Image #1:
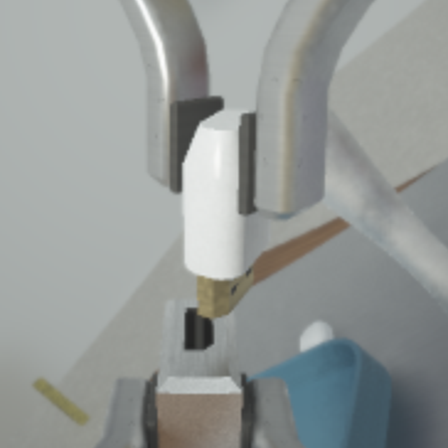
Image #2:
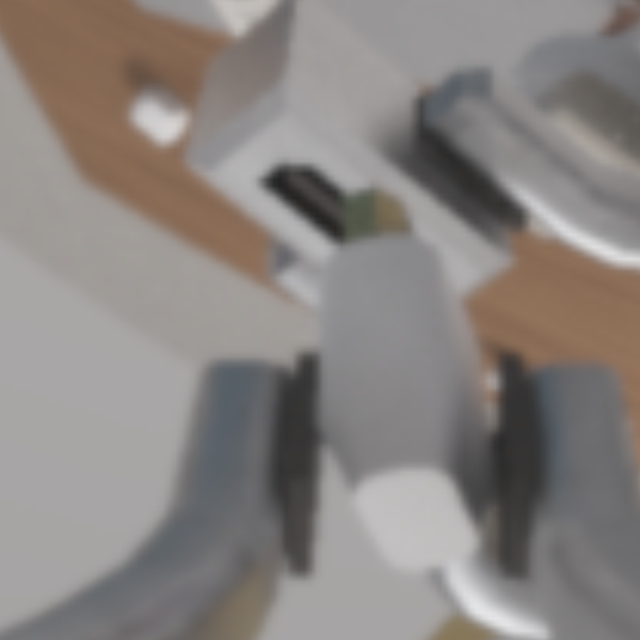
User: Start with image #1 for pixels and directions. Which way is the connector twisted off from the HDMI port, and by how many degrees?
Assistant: Clockwise, 28°

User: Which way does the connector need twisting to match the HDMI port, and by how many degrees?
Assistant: Counterclockwise, 28°

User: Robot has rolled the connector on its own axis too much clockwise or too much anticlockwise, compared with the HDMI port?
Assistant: clockwise

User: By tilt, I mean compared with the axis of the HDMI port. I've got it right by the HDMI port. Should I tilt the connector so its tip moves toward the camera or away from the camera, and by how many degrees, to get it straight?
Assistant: Tip toward the camera, 4°

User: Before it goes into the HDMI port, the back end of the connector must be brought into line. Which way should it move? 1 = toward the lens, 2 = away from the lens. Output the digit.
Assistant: 2

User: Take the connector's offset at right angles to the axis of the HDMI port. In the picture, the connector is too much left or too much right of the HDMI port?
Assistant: Too much right

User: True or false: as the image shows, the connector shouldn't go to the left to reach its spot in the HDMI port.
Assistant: False

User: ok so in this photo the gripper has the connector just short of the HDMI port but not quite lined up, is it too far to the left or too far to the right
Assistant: too far to the right

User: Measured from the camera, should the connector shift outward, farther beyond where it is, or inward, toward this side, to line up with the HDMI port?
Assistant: Outward

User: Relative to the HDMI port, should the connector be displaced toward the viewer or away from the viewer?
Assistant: Away from the viewer
